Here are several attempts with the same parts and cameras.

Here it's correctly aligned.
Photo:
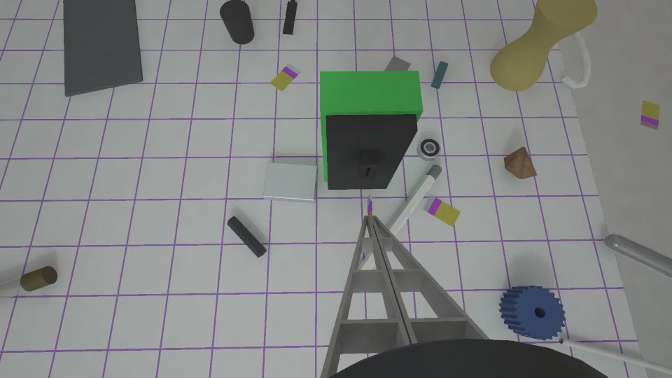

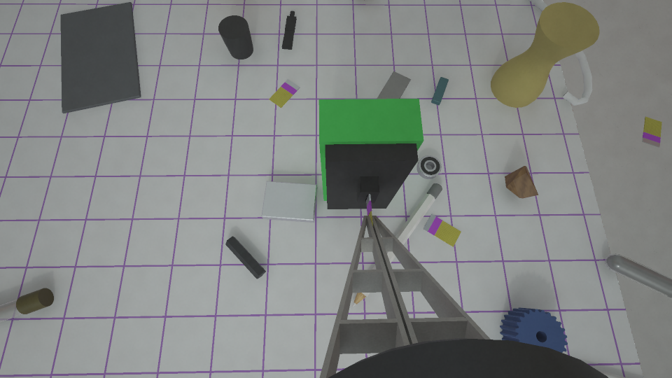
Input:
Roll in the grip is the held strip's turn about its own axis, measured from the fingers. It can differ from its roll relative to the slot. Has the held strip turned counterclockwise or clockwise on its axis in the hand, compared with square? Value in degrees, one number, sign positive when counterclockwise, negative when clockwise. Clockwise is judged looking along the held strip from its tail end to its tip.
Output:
0
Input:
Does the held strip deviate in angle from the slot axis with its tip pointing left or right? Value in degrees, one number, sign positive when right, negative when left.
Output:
-2
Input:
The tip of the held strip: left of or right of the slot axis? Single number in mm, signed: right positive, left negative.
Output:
0.3
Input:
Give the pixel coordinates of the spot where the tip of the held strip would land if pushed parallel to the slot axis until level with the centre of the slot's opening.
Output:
(368, 197)

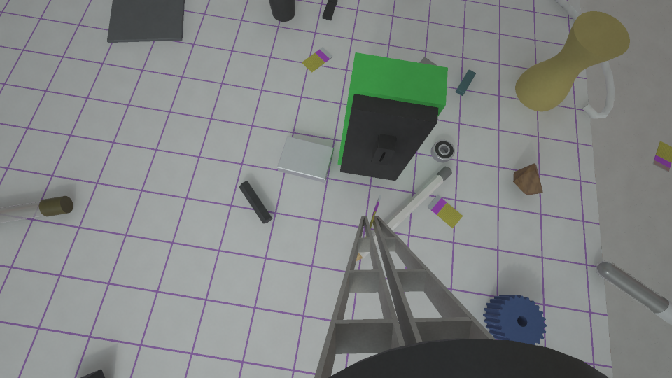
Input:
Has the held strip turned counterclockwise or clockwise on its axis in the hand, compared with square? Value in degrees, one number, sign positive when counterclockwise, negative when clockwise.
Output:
0
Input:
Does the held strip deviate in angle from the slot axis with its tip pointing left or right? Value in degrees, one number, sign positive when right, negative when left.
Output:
10
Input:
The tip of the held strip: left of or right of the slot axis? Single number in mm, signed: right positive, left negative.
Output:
0.8
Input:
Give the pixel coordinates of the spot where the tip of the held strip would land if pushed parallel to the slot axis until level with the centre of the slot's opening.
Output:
(384, 153)

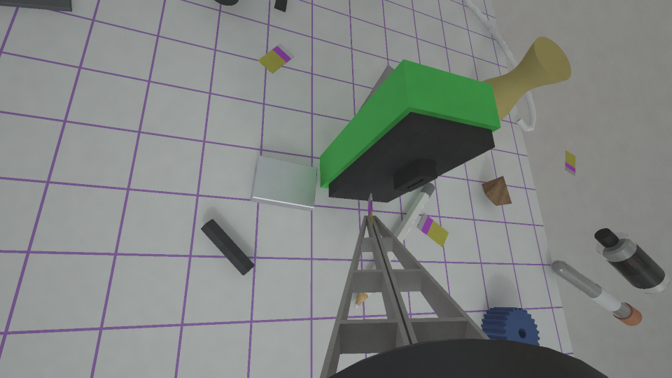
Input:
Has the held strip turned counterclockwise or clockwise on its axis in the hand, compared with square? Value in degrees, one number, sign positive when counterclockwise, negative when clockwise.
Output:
0
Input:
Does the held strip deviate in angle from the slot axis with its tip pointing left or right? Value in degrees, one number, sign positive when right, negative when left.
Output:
2
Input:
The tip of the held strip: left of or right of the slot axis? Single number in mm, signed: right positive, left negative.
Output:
-25.4
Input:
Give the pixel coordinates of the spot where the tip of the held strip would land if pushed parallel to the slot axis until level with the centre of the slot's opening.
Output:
(369, 196)

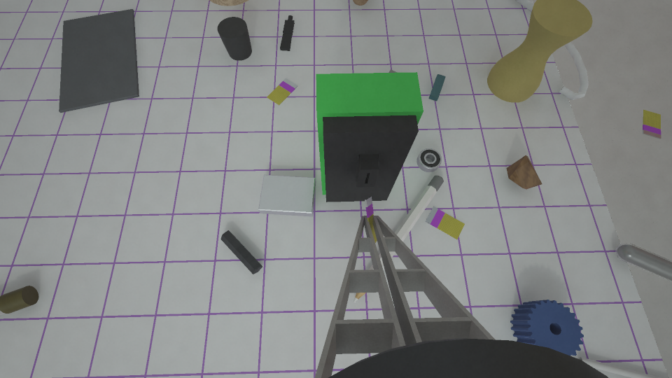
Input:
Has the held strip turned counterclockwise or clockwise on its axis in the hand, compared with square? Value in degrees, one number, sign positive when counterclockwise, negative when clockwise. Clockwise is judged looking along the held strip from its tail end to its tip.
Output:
19
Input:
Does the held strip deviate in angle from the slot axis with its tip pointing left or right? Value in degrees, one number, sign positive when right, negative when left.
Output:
-3
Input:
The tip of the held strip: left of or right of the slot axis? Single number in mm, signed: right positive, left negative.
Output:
-0.3
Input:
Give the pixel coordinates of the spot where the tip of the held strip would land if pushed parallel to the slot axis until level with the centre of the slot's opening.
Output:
(366, 180)

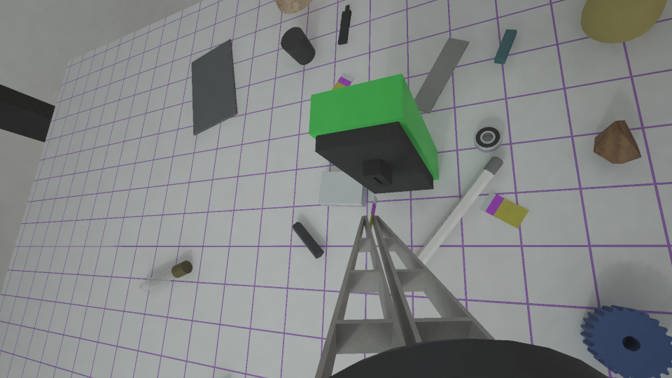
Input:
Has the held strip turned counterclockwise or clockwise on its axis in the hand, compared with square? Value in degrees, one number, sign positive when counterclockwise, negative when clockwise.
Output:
12
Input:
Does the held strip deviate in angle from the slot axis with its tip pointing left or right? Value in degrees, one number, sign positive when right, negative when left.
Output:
10
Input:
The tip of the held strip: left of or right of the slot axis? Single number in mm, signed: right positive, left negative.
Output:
-1.4
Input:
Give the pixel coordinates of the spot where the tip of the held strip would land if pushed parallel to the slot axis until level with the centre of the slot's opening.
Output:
(375, 178)

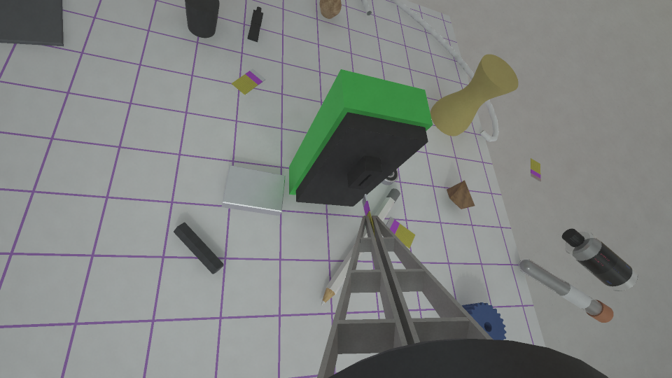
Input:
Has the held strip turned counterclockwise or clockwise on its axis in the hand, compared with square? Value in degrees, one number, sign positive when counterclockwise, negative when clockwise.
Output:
-1
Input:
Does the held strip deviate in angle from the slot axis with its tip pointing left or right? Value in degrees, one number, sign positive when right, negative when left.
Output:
-7
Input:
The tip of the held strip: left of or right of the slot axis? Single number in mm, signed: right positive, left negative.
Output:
-1.5
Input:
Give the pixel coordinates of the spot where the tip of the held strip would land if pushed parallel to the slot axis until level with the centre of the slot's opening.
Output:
(362, 182)

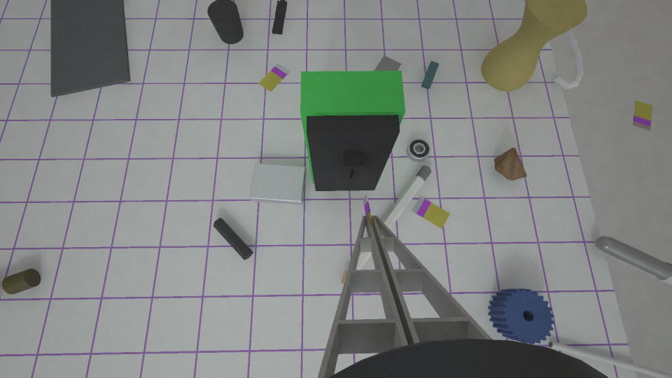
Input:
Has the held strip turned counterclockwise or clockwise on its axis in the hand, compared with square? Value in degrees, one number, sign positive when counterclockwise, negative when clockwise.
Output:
0
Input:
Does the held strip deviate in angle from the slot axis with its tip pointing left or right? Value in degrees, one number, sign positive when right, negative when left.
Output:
-9
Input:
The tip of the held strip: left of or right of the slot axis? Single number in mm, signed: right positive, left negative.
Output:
6.9
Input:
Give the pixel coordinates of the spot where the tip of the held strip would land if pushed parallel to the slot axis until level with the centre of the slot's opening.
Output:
(363, 174)
